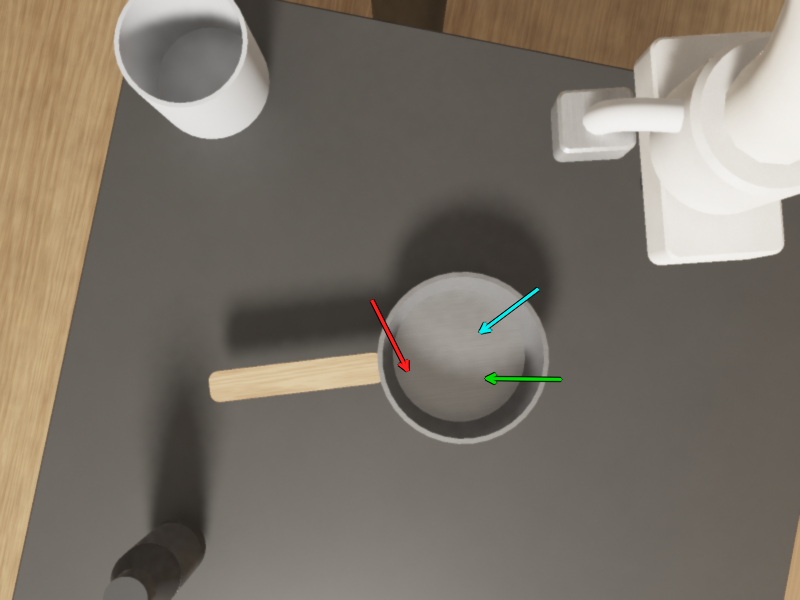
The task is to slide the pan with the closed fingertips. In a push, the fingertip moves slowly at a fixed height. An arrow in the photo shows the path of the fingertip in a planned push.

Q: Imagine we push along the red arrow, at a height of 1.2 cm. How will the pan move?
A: It slides, and turns counterclockwise by about 30° (seen from above).
